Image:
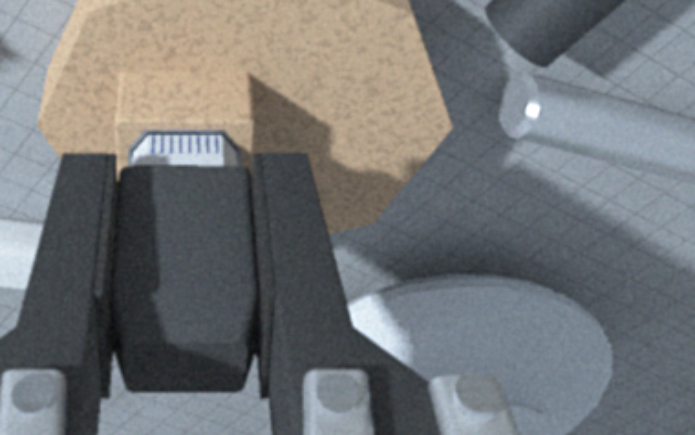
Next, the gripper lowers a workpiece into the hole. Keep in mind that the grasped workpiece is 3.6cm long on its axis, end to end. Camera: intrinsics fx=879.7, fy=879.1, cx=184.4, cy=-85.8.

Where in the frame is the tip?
[184, 155]
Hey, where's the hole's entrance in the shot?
[184, 154]
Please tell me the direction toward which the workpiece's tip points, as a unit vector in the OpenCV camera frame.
[0.00, -0.54, 0.84]
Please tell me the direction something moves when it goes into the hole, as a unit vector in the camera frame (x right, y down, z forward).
[0.01, -0.54, 0.84]
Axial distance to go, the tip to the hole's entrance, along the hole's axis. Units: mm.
0.2 mm
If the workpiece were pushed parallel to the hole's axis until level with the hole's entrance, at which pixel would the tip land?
[184, 154]
